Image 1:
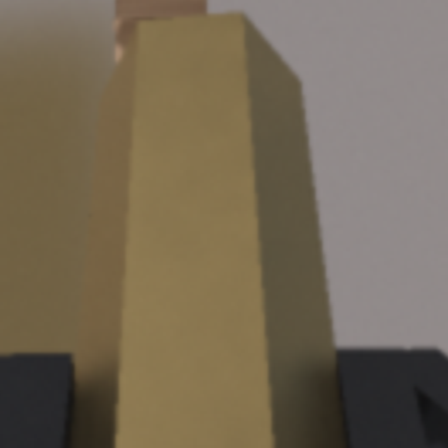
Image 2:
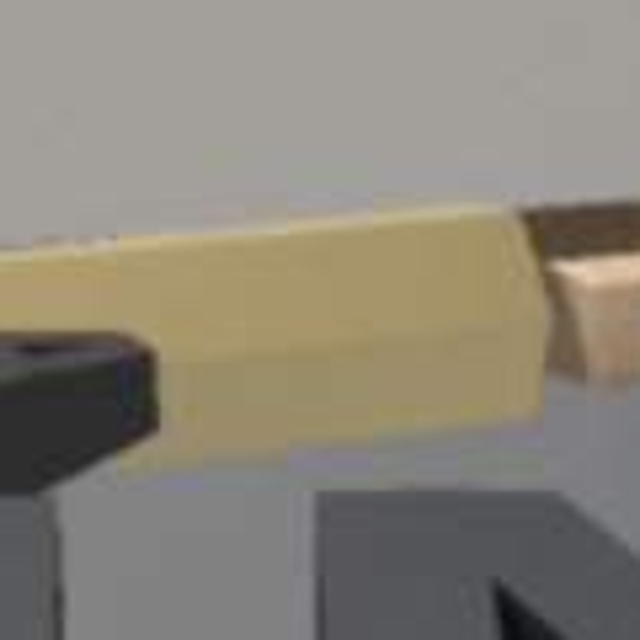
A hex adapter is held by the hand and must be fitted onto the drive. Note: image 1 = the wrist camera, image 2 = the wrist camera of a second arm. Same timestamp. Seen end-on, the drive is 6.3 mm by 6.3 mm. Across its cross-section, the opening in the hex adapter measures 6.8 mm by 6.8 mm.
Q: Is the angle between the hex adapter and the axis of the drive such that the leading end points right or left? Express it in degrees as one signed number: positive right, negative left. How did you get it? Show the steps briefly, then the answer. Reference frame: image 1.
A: Leading end at [199, 87]
20 mm back along its center line: [203, 295]
If it were straight, that would be at [207, 296]
The difference has a component of 4.0 px left
At about 18.27 px/mm, that's 4.0 / 18.27 = 0.2 mm
Its tail end leans asin(0.2 / 20) = 1° that way, so its leading end points right
So: +1

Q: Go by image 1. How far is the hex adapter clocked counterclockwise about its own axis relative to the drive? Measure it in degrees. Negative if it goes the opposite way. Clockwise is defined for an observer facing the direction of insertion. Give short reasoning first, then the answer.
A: Across its leading end, its midline runs from [106, 96] to [294, 79]
Matched to the drive, that would run from [105, 89] to [294, 86]
So it's rolled about 5° counterclockwise
So: +5

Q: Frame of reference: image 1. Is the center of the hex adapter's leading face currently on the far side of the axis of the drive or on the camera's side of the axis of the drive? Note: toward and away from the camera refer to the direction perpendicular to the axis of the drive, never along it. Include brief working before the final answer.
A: Image 1: leading end at [199, 87], drive at [162, 56]
Image 2: leading end at [503, 307], drive at [563, 326]
Let g be the gap along the axis, d the offset away from image 1's camera, and s the offset to the right in image 1
s ≈ 2.5 mm
In image 1 it looks 2.1 mm out along the axis: 0.55 g + 0.83 d - 0.02 s = 2.1
In image 2 it looks 3.3 mm out along the axis: 0.9 g - 0.1 d + 0.43 s = 3.3
Solving: g = 2.6 mm, d = 0.9 mm
So: Far side

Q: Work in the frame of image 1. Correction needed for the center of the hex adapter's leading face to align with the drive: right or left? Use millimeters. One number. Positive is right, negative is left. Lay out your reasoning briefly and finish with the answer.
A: Leading end at [199, 87], drive at [162, 56]
Gap along the axis ≈ 2.6 mm
Pushed straight on, it lands at [199, 66]
Its miss has a component of 36.5 px right
Scale that way ≈ 14.57 px/mm
Offset = 36.5 / 14.57 = 2.5 mm
So: -2.5

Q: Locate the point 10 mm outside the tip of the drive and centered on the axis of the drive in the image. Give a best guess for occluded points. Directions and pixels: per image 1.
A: [162, 145]

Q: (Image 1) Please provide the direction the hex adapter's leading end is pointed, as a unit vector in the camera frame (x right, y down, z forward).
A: [0.00, -0.53, 0.85]

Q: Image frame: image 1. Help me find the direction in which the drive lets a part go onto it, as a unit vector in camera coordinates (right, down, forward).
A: [-0.01, -0.53, 0.85]

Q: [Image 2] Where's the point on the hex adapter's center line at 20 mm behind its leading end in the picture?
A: [185, 343]

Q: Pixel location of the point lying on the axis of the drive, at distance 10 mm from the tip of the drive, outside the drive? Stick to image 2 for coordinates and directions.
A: [406, 343]

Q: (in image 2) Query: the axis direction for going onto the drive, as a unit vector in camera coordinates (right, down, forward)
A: [0.94, -0.03, 0.34]

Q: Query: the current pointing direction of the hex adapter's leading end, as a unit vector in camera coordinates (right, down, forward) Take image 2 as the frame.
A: [0.94, -0.04, 0.35]

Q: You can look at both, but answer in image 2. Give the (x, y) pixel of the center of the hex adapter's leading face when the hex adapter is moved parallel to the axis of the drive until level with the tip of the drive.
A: [543, 303]
